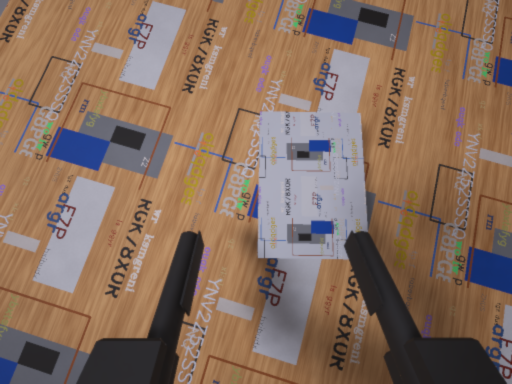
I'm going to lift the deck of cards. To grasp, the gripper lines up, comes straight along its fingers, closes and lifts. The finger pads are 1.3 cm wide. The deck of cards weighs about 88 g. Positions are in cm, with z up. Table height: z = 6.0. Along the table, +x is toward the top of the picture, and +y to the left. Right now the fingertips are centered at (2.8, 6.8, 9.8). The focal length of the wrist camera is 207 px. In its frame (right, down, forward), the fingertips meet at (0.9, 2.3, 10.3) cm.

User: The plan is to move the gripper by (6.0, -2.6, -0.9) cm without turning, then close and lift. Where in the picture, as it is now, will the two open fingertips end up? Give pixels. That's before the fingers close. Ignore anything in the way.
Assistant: (254, 132) and (377, 132)

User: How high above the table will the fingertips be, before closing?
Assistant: 2.9 cm

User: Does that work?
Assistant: No
